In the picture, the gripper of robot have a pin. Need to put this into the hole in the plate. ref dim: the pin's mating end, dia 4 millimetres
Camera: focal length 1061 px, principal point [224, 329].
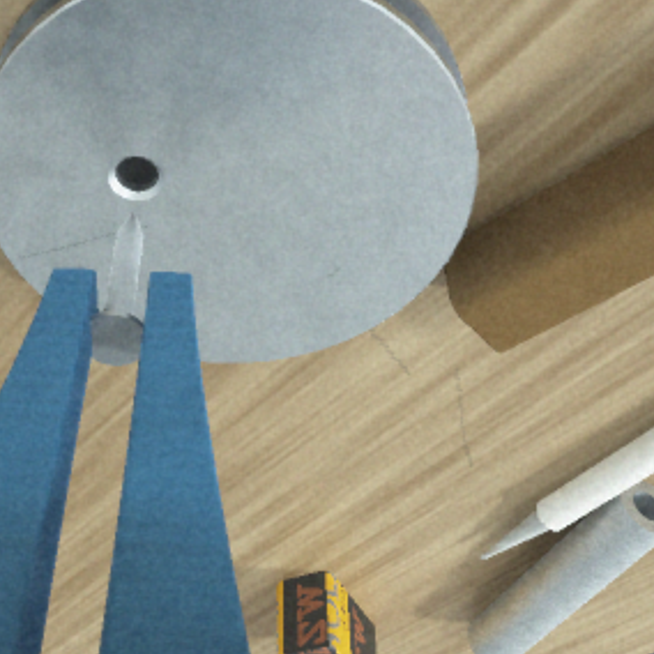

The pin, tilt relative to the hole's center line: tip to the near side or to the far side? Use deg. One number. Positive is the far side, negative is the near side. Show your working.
If it were straight, the pin would be seen about 40° from end-on
It's seen about 35° from end-on
Its back end leans 40 - 35 = 5° to the near side, so its tip points to the far side
Answer: +5
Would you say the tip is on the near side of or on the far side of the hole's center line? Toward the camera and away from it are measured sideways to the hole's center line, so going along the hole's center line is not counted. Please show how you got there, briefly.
Tip at [133, 213], hole at [136, 178]
Gap along the axis ≈ 6.1 mm
Pushed straight in, it lands at [136, 188]
Its miss has a component of 9.9 px to the far side
Scale that way ≈ 5.11 px/mm
Offset = 9.9 / 5.11 = 1.9 mm
Answer: Far side
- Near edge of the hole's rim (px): [138, 160]
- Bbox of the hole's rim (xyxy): [114, 160, 158, 195]
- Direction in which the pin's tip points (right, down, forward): [0.02, -0.65, 0.76]
